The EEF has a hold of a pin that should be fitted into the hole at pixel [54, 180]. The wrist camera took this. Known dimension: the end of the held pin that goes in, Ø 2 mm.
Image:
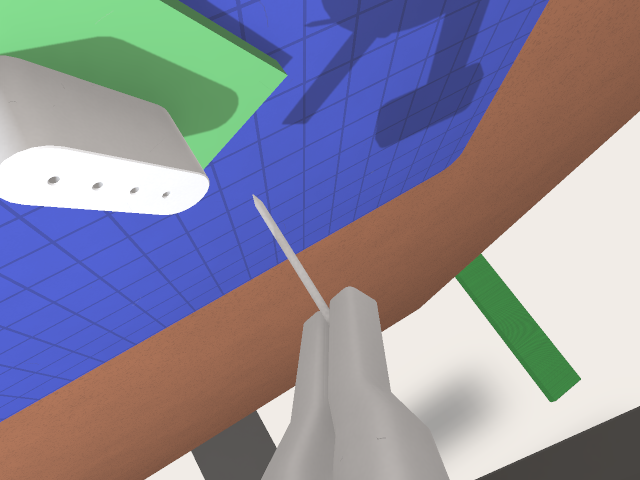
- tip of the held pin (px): (253, 194)
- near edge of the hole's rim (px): (52, 178)
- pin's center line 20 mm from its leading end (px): (292, 258)
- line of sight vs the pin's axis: 64 degrees
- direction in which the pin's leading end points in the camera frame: [-0.52, -0.80, 0.30]
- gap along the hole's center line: 18.9 mm
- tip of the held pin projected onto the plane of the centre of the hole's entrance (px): (218, 140)
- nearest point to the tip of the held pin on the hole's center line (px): (87, 249)
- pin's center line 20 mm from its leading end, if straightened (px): (293, 258)
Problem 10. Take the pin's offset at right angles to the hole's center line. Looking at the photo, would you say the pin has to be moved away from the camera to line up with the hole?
No
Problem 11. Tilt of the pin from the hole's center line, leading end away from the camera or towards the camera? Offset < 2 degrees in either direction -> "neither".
neither
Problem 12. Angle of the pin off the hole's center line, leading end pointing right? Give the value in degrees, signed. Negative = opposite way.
+1
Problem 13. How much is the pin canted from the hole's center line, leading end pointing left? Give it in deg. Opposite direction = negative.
-1
